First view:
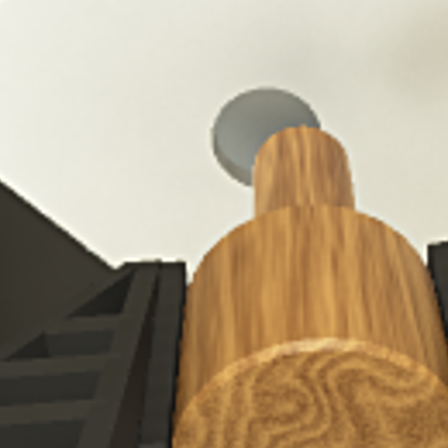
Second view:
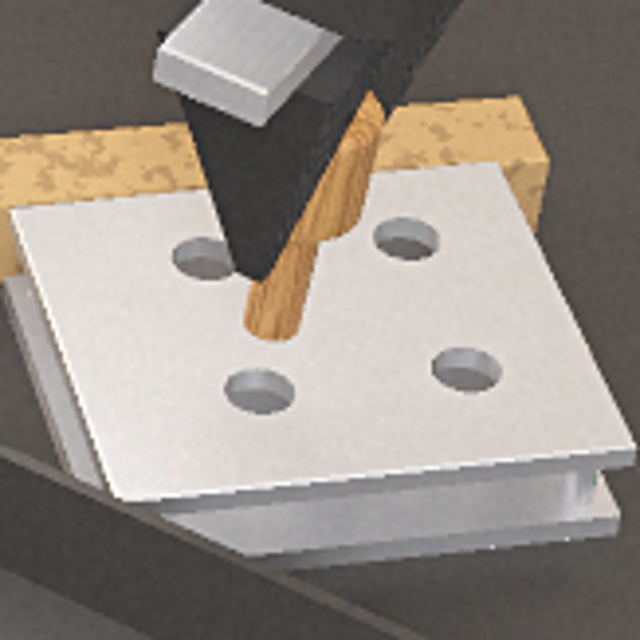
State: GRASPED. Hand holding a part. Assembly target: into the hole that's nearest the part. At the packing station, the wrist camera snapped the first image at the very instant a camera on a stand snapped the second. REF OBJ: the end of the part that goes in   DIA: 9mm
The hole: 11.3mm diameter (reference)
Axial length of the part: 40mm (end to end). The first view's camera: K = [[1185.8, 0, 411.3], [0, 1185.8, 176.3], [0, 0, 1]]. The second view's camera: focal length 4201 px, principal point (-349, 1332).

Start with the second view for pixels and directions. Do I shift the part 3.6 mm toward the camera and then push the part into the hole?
No. Tilt the part's rear end 4 deg left, pivoting on its tip. Then make that move, and push it straight in.
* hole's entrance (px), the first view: (267, 139)
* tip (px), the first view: (302, 169)
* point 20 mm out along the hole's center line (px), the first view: (266, 230)
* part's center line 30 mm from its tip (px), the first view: (315, 367)
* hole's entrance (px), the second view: (259, 391)
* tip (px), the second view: (271, 322)
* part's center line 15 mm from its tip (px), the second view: (289, 244)
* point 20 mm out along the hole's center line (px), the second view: (275, 286)
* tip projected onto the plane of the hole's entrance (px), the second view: (262, 377)
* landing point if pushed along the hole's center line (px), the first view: (299, 126)

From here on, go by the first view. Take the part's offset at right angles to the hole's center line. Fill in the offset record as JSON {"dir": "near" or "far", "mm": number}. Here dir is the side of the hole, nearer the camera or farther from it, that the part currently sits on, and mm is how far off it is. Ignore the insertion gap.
{"dir": "near", "mm": 1.3}
